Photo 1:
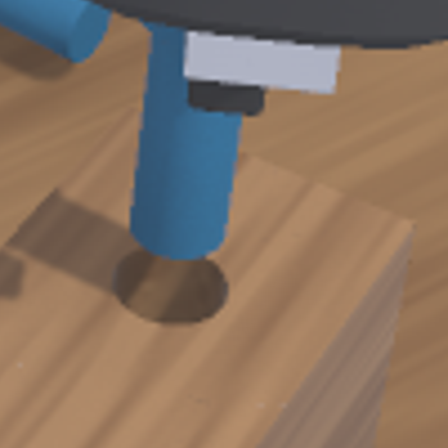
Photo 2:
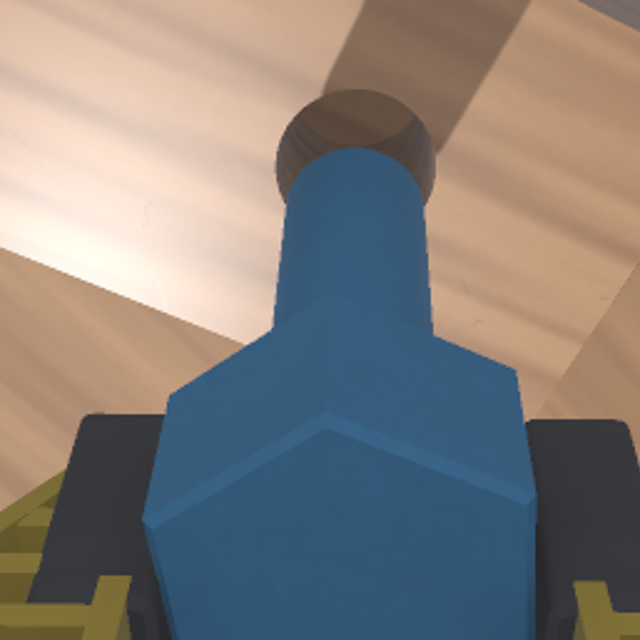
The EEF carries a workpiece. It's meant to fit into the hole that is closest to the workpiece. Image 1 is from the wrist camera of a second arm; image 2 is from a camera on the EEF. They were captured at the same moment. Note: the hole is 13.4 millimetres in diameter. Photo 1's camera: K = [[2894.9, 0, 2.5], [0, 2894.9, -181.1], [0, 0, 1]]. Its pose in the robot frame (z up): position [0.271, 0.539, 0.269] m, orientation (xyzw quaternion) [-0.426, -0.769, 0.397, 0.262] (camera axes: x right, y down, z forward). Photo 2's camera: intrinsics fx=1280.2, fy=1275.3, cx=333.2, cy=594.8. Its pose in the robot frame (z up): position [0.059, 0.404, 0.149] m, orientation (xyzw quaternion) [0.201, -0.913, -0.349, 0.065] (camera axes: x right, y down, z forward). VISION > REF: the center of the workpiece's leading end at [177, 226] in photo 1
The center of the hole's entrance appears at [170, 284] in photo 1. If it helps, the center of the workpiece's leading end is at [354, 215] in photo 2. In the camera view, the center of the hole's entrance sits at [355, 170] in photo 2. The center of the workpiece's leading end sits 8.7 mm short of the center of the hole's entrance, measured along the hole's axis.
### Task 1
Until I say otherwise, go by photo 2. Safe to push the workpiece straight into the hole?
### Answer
Yes. It's lined up and straight, so guide it straight in.
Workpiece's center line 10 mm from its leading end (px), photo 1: [186, 158]
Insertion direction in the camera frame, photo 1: [-0.06, 0.83, 0.55]
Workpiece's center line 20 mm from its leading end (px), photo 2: [352, 347]
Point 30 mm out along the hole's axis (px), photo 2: [352, 357]
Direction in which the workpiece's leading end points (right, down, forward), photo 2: [0.02, -0.66, 0.75]
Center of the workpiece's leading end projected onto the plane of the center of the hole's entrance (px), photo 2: [355, 170]
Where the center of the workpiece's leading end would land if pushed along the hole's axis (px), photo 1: [170, 284]
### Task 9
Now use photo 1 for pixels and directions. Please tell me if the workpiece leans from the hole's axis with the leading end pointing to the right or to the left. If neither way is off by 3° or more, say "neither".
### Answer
neither
